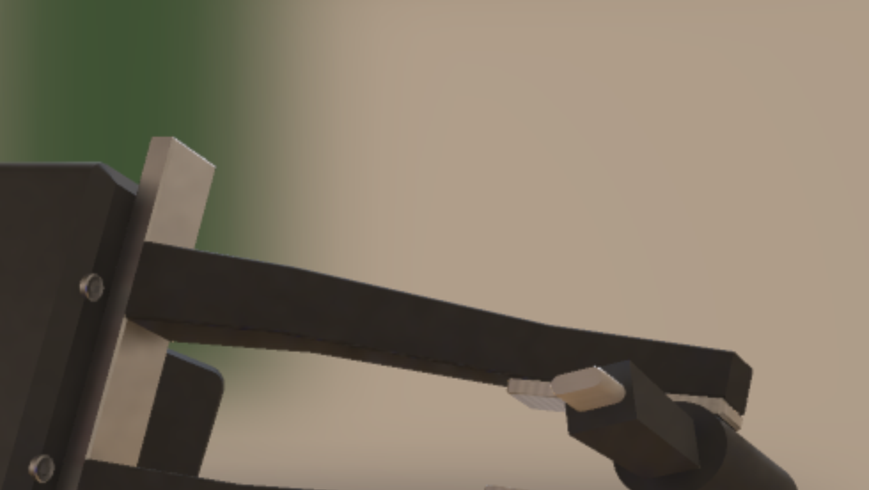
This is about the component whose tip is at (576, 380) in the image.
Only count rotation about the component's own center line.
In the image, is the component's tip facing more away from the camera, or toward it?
Toward

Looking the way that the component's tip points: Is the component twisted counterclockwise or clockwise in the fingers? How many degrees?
Clockwise, 19.5 degrees
